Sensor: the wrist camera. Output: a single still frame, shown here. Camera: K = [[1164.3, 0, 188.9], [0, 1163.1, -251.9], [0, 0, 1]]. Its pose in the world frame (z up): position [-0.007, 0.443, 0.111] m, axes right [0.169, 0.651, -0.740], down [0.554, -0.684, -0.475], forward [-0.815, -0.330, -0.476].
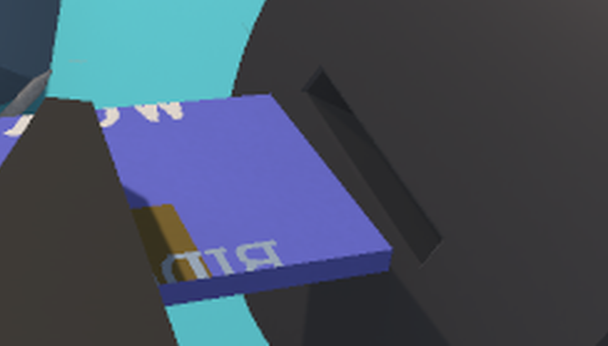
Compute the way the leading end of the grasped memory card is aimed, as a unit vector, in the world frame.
[-0.14, 0.45, -0.88]
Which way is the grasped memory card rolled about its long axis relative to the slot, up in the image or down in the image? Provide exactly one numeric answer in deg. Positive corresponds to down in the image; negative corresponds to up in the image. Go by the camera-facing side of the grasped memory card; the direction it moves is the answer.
-5.8
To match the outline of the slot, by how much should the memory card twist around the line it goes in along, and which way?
Clockwise, 5.8°.
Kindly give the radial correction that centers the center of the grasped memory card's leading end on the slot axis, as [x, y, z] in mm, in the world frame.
[-4.3, 0.2, 0.0]
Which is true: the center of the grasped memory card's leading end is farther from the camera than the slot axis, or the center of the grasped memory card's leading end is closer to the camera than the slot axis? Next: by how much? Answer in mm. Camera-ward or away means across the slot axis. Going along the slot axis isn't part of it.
closer, 3 mm
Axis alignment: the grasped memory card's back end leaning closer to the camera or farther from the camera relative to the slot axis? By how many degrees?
farther, 11.3°
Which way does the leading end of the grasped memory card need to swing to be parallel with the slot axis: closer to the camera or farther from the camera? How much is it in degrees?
farther, 11.3°
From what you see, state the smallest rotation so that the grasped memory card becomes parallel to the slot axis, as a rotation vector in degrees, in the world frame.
[-27, -8, 0]
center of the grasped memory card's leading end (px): (325, 173)
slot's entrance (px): (365, 157)
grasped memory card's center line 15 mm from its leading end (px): (174, 191)
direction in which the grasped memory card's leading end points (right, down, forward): [0.92, 0.04, 0.39]
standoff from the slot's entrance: 7 mm
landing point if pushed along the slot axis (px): (376, 196)
